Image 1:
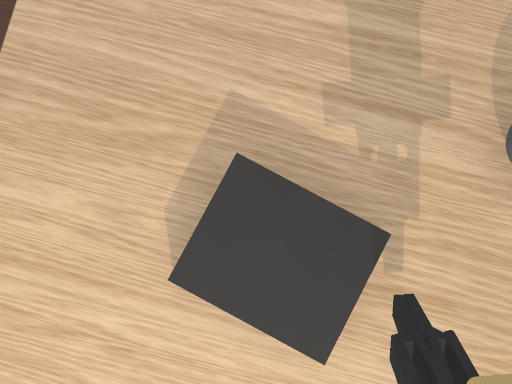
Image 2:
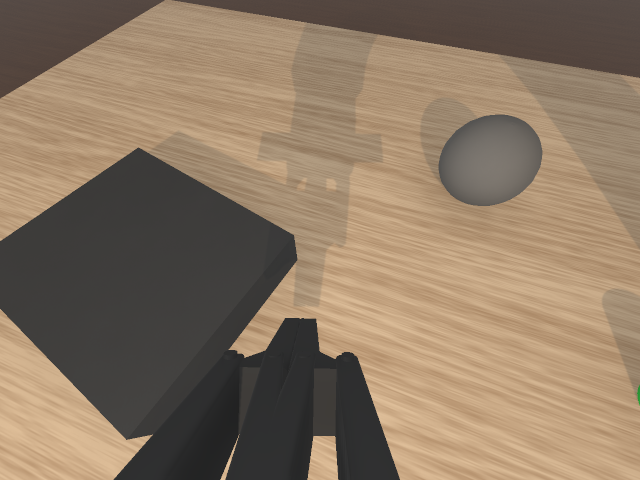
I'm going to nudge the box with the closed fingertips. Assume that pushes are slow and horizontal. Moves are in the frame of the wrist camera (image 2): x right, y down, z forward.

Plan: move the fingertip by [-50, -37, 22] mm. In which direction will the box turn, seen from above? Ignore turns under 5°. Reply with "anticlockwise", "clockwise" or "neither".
anticlockwise

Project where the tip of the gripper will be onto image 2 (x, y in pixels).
[222, 266]
